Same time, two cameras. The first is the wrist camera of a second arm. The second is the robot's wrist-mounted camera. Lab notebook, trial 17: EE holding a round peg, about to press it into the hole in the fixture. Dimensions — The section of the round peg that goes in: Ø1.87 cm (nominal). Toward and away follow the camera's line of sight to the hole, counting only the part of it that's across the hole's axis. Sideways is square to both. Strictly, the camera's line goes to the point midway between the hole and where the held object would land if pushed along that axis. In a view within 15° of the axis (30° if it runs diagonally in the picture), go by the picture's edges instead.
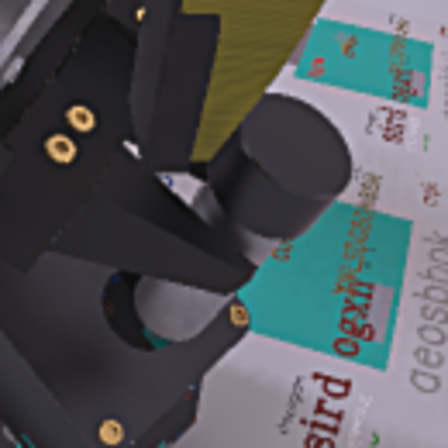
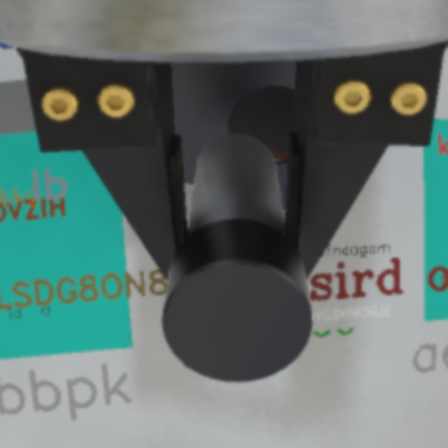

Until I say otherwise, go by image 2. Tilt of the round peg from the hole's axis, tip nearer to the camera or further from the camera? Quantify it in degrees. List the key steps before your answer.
If it were straight, the round peg would be seen about 31° from end-on
It's seen about 22° from end-on
Its rear end leans 31 - 22 = 9° nearer to the camera, so its tip points further from the camera
So: Further, 9 degrees
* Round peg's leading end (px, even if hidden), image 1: (170, 306)
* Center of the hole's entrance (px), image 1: (142, 308)
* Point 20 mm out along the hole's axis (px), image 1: (180, 277)
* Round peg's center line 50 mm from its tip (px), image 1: (264, 185)
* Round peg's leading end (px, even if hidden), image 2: (236, 169)
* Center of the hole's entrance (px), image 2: (273, 126)
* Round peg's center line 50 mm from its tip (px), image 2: (237, 280)
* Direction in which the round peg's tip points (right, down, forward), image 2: [0.00, -0.60, 0.80]
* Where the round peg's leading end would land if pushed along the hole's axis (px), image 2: (235, 127)
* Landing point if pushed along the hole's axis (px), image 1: (128, 337)
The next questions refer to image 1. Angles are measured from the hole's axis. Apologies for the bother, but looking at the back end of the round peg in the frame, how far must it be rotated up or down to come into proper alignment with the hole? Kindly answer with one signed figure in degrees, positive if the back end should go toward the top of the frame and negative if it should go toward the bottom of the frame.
-8°
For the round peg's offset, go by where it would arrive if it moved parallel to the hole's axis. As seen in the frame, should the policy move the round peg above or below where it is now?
Above
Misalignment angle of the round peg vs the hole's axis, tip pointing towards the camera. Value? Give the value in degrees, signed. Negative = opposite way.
-3
